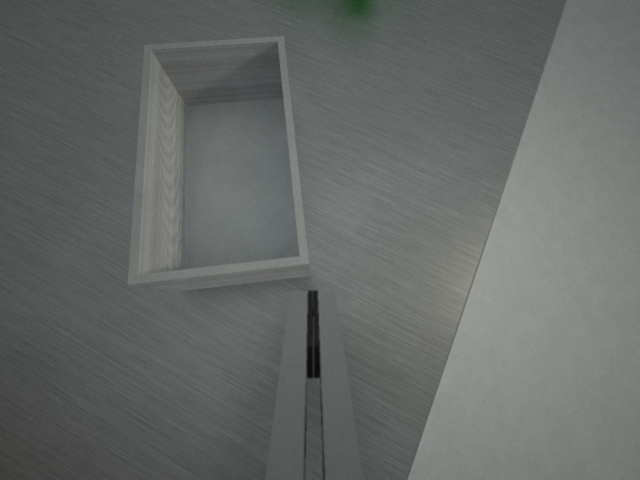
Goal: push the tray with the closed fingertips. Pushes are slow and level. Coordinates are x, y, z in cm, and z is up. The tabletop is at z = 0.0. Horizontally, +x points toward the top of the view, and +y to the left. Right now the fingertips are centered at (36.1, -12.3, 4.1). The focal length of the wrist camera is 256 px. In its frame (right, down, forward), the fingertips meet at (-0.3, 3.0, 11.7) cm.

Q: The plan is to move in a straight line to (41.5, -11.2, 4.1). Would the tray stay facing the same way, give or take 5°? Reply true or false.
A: false
